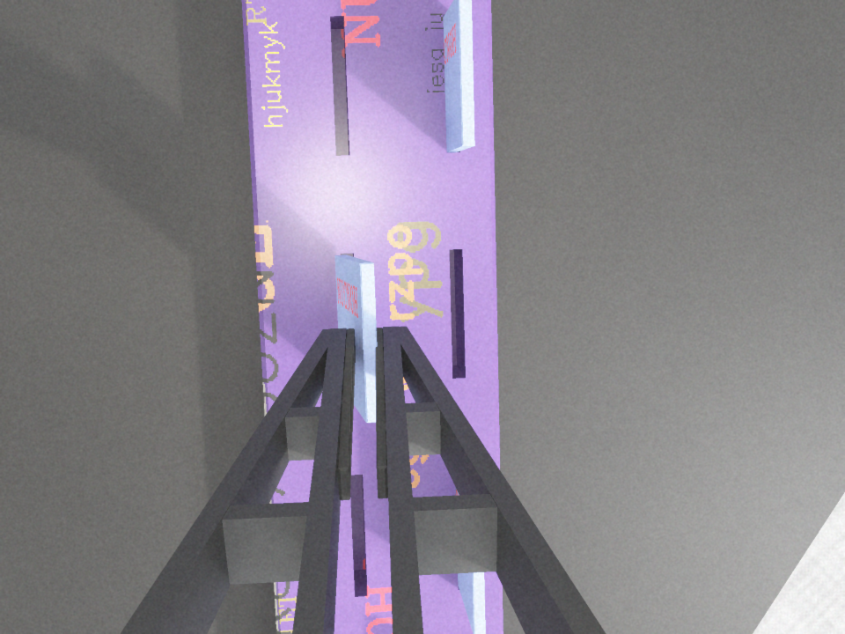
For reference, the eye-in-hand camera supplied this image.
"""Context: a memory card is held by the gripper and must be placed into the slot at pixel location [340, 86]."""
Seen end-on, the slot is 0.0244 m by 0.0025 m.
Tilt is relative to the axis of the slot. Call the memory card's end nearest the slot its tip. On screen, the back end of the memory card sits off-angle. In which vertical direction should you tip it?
Down
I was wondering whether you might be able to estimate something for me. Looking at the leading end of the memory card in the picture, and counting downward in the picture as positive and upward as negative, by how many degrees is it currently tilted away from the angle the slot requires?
+2°
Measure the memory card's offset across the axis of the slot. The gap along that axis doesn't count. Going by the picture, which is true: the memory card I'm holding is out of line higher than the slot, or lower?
lower
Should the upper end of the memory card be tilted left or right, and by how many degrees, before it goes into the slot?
Left, 7 degrees
